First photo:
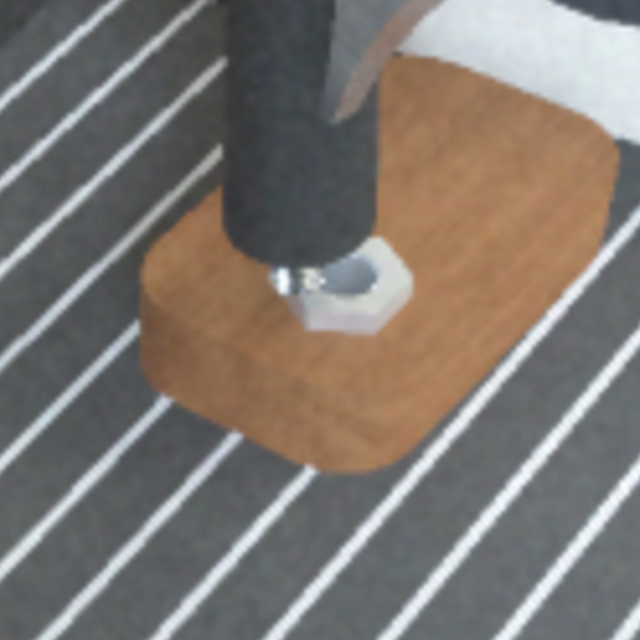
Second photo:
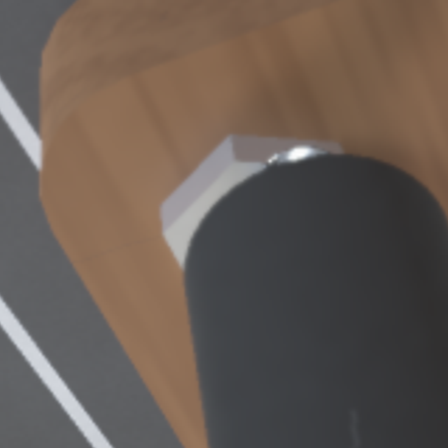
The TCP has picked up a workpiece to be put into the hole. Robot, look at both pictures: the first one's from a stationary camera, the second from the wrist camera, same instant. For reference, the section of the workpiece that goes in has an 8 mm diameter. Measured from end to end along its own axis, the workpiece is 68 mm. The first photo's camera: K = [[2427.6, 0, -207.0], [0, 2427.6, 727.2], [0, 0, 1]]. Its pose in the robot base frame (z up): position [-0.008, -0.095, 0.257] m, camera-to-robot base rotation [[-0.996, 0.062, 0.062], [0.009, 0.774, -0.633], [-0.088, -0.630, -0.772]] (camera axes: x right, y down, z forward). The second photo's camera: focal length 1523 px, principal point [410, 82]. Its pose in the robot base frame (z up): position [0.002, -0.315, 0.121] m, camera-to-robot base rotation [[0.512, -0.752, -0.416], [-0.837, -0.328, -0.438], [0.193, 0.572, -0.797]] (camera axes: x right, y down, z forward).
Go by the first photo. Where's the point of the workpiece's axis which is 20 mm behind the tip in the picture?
[299, 170]
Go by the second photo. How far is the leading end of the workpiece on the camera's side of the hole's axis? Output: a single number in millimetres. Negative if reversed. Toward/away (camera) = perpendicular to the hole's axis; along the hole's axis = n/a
6
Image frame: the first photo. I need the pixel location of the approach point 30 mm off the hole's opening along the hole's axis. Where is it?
[365, 101]
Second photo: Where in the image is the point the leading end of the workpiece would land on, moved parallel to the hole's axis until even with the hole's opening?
[298, 176]
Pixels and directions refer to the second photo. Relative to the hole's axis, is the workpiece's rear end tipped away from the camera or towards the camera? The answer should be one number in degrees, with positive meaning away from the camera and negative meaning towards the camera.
-4.0
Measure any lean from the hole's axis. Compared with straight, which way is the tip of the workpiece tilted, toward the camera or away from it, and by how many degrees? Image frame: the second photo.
Away from the camera, 4.0°
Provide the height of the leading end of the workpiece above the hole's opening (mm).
1 mm
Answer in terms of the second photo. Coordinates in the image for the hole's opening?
[272, 239]
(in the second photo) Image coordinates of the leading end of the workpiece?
[300, 182]
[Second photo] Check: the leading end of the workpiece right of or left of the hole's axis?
Right
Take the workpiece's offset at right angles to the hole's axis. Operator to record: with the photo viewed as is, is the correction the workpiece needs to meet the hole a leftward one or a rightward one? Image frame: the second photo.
Leftward
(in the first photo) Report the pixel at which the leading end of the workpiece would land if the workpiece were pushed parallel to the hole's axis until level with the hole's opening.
[297, 283]
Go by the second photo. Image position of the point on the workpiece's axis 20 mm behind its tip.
[337, 336]
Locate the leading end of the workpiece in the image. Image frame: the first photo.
[297, 278]
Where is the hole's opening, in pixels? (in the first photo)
[345, 273]
